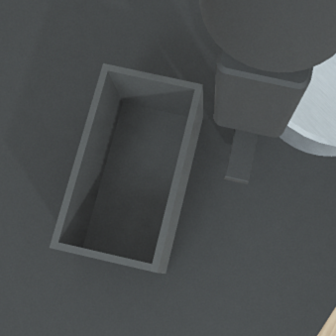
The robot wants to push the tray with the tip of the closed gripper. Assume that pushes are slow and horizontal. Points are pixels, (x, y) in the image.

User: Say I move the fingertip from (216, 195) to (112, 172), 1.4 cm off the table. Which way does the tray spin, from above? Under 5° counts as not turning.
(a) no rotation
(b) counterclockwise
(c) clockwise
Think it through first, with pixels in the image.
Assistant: In the image, it goes mostly left.
The center of mass is at (137, 175).
The push's line passes through the center of mass.
Pushing left, through the center of mass, slides it with almost no turn.
Answer: a
